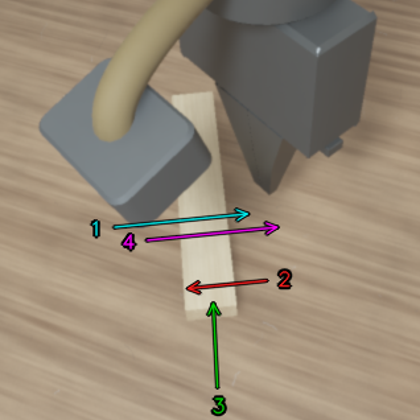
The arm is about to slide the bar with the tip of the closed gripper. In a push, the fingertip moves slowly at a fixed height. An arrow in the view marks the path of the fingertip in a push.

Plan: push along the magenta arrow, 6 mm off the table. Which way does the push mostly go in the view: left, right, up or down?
right

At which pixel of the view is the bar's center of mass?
(201, 195)

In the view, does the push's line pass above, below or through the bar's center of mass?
Below it

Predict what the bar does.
It slides, and turns counterclockwise by about 40° (seen from above).
